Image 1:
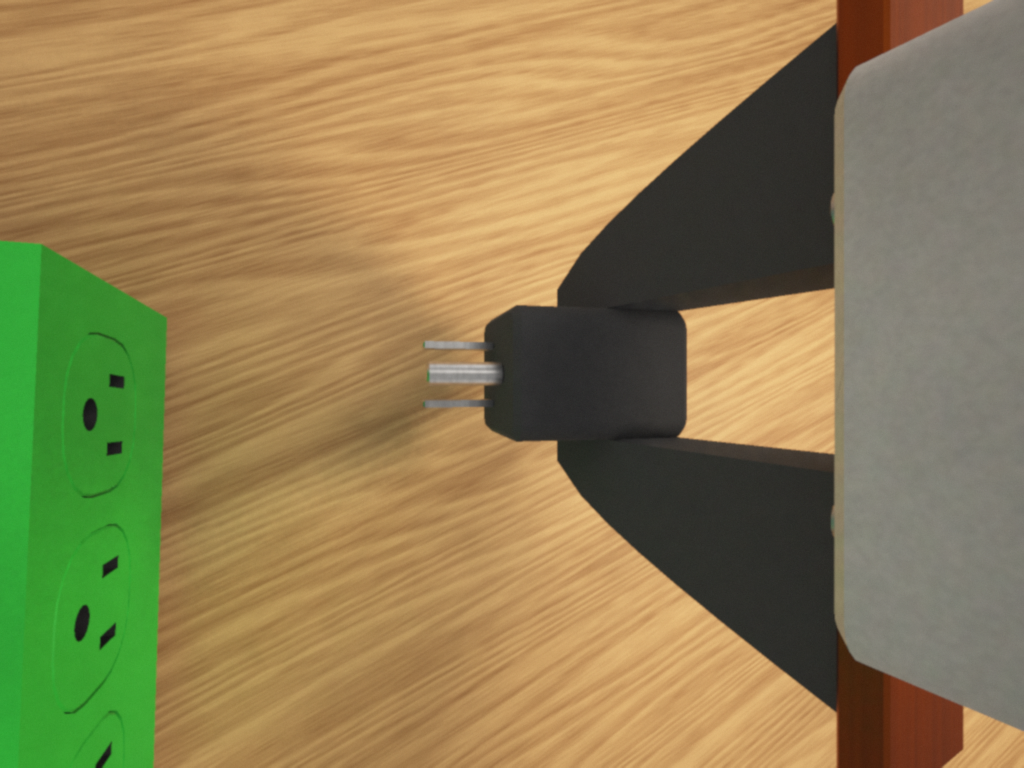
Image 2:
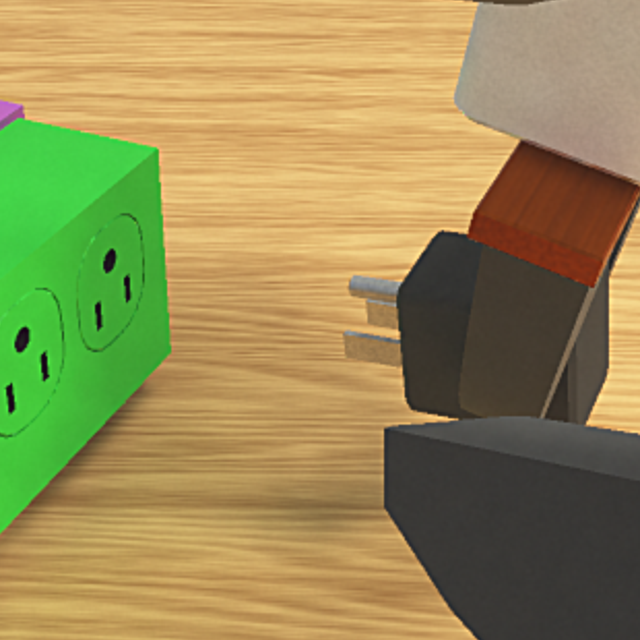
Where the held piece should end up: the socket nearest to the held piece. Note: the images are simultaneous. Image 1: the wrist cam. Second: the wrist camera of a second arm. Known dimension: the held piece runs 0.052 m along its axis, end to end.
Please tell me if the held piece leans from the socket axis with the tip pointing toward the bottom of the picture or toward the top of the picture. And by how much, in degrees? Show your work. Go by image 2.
Tip at x=354, y=307
50 mm back along its center line: x=581, y=346
If it were straight, that would be at x=579, y=364
The difference has a component of 17.7 px toward the top of the picture
At about 4.94 px/mm, that's 17.7 / 4.94 = 3.6 mm
Its tail end leans asin(3.6 / 50) = 4° that way, so its tip points toward the bottom of the picture
=> 4° down
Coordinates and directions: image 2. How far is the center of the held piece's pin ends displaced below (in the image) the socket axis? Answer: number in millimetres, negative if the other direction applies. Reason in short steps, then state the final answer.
Tip at x=354, y=307, socket at x=111, y=282
Gap along the axis ≈ 57.2 mm
Pushed straight in, it lands at x=128, y=251
Its miss has a component of 34.8 px toward the top of the picture
Scale that way ≈ 4.34 px/mm
Offset = 34.8 / 4.34 = 8.0 mm
=> -8.0
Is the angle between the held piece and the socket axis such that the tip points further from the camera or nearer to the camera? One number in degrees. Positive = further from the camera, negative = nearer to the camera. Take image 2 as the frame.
3
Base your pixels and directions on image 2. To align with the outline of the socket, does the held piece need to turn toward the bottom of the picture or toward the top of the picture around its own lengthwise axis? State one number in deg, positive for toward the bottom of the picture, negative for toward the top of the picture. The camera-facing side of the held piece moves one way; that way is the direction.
-3
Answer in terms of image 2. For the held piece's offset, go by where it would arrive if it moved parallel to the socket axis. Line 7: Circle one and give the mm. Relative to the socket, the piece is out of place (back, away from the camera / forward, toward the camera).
Back, away from the camera, 4.0 mm
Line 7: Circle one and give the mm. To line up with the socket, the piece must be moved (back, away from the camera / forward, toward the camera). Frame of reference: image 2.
Forward, toward the camera, 4.0 mm
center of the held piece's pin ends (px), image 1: x=423, y=374
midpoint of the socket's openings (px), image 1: x=104, y=414
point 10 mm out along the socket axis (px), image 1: x=168, y=414
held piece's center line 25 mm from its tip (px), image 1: x=538, y=374
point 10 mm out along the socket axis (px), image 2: x=149, y=292
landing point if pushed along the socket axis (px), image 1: x=96, y=368
